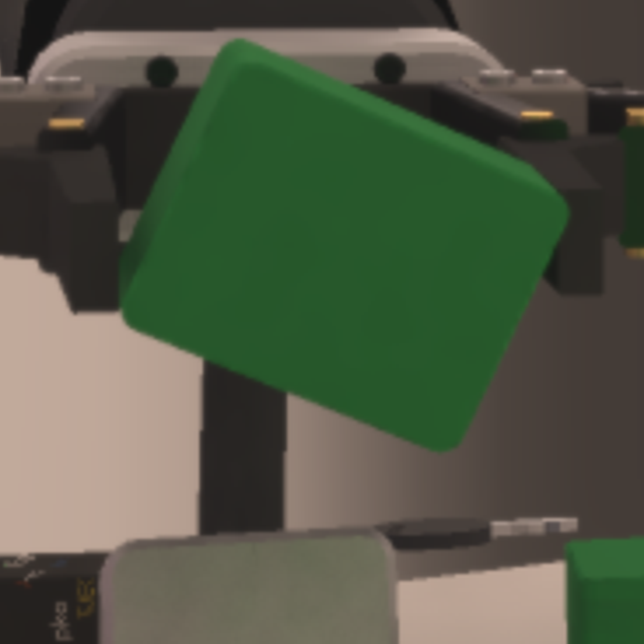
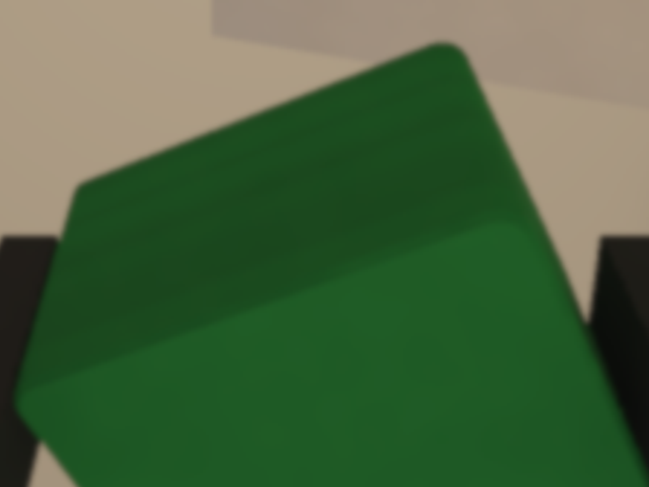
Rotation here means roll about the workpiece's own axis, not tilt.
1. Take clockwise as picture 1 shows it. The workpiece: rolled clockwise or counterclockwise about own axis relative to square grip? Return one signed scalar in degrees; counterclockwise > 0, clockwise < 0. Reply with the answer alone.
-25

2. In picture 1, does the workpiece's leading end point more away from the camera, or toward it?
Toward
